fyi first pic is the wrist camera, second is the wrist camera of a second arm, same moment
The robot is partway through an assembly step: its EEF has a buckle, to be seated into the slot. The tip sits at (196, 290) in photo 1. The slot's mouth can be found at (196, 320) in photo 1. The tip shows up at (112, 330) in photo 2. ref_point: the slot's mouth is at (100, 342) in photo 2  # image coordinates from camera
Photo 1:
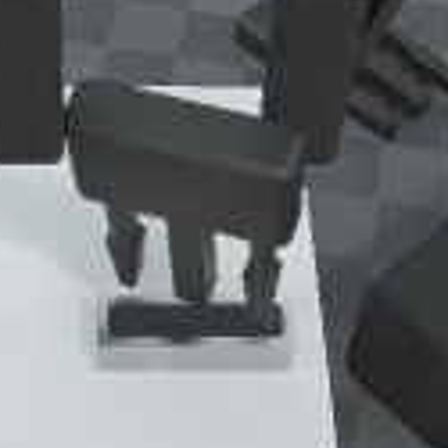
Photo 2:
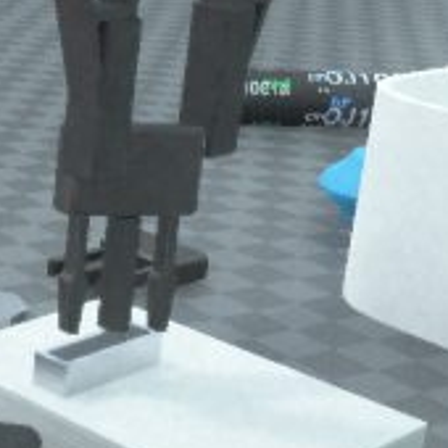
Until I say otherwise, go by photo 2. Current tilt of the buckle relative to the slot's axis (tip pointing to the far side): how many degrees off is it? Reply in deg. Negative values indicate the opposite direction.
-9
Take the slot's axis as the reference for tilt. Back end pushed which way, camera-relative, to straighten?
Toward the camera.
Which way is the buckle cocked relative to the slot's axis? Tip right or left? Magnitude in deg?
0°
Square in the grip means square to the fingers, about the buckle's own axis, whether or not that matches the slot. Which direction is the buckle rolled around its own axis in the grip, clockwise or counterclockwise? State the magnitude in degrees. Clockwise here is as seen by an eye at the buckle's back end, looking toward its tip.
Clockwise, 21°
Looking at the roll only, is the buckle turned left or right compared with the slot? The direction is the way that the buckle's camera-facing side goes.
Left
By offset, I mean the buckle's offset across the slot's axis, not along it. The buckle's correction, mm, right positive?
-2.1 mm
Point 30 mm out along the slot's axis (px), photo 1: (214, 175)
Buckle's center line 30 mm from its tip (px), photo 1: (184, 160)
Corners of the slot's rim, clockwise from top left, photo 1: (107, 303), (283, 303), (286, 337), (107, 337)
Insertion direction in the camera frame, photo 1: [-0.01, 0.68, 0.74]
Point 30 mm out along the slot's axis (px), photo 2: (115, 185)
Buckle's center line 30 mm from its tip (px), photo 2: (129, 165)
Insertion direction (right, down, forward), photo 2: [-0.04, 0.93, 0.38]
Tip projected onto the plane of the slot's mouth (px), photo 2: (111, 346)
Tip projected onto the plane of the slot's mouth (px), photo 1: (194, 304)
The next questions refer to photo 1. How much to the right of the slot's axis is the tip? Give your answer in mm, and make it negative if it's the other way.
-0.5
